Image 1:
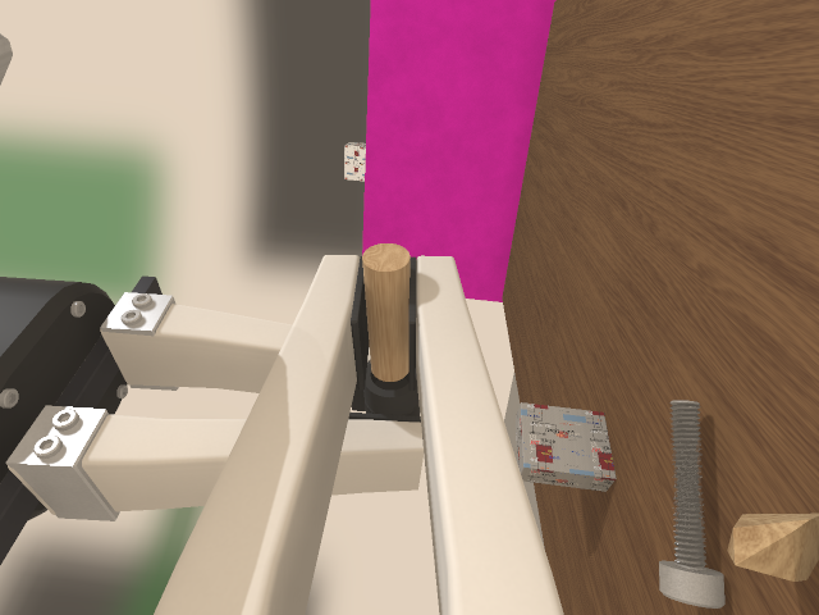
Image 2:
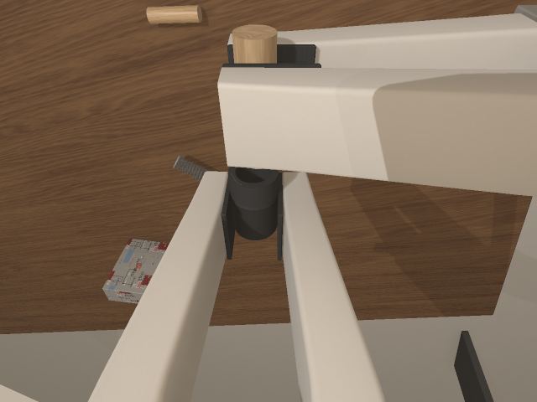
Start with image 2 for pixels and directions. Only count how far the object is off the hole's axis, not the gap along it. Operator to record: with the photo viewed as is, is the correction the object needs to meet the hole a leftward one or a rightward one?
Leftward
